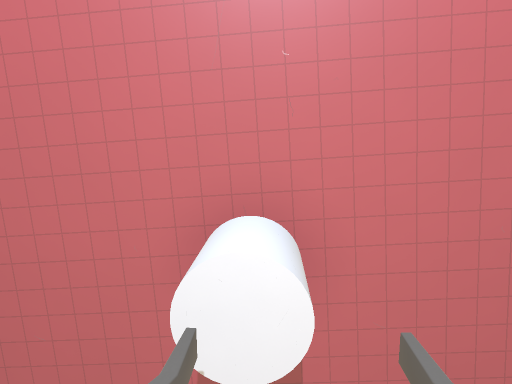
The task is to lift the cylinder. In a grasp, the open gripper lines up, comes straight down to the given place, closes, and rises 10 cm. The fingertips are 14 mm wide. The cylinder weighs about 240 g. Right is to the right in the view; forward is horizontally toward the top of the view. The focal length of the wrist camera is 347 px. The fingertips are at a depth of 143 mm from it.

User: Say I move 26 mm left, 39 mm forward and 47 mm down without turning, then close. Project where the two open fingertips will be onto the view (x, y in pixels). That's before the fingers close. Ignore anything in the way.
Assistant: (165, 223) and (321, 224)

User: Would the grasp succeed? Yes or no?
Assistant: No
